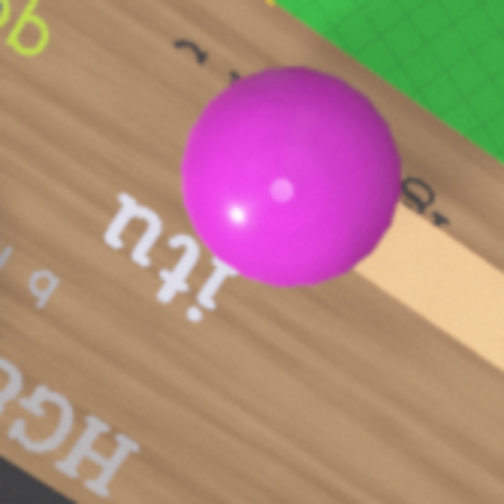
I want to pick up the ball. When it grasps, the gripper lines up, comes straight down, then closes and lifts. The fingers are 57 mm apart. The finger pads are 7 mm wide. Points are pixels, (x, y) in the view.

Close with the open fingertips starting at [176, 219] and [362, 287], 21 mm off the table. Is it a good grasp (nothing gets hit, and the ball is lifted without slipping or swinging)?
No
